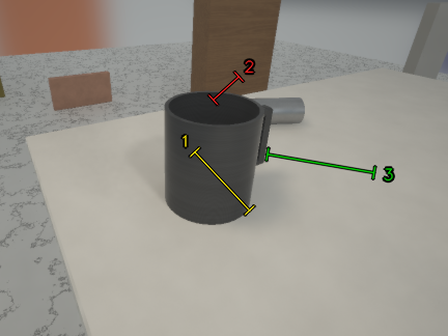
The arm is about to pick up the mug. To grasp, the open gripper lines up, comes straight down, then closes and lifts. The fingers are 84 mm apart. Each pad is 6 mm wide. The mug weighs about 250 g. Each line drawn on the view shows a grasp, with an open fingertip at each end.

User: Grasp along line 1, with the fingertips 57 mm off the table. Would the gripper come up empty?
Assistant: No
